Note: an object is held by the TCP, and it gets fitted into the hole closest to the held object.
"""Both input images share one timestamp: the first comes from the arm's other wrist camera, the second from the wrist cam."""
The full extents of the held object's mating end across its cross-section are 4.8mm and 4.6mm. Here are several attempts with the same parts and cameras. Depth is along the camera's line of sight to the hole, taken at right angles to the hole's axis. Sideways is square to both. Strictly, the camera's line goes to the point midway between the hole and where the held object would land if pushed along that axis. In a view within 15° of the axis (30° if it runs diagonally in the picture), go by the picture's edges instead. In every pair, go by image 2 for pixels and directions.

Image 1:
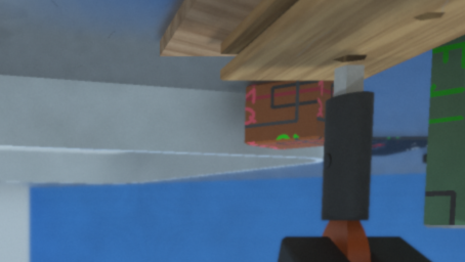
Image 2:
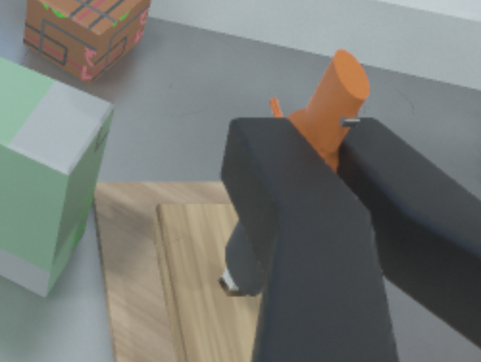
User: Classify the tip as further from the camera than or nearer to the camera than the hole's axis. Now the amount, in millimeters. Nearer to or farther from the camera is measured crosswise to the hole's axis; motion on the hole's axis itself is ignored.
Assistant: 0.0 mm
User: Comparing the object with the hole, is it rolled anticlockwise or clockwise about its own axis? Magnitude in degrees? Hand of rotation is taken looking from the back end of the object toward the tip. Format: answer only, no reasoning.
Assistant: 0°
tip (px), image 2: (236, 280)
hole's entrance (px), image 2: (233, 284)

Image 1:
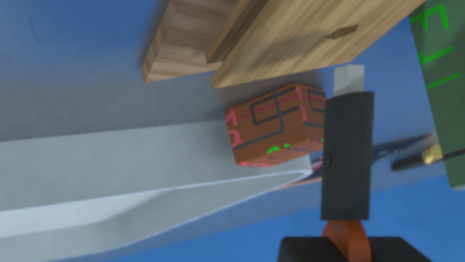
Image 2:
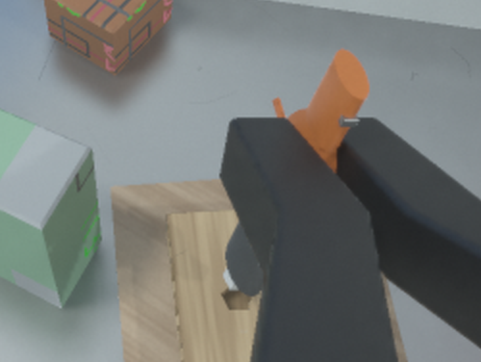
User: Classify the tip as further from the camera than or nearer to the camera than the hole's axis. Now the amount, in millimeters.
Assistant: 0.9 mm further
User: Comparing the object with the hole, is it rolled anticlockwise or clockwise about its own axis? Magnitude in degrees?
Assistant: 1° anticlockwise
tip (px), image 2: (236, 280)
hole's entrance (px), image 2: (237, 297)

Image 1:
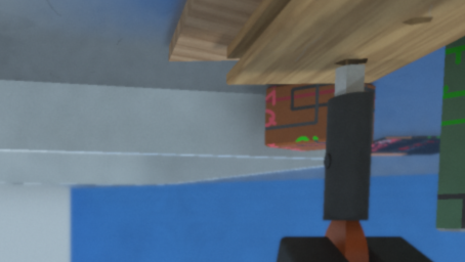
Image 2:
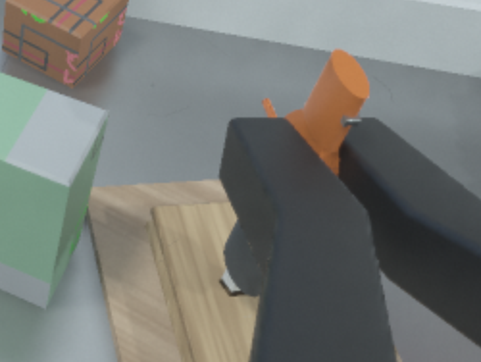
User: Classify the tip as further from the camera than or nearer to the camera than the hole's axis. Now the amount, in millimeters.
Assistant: 0.1 mm further
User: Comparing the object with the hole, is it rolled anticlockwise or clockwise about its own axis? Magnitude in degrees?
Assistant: 0°
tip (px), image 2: (235, 281)
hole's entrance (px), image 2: (234, 284)

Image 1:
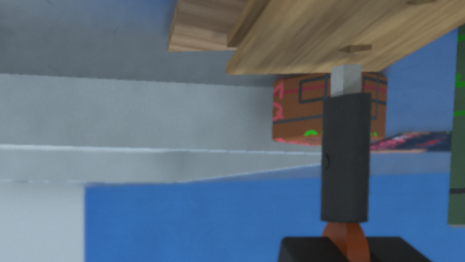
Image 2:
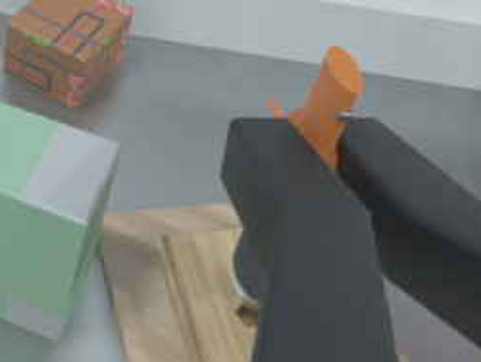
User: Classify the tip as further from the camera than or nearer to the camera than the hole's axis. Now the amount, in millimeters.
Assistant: 3.1 mm further
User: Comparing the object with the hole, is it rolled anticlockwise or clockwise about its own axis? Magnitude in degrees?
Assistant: 6° clockwise
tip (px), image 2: (245, 287)
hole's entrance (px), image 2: (251, 314)
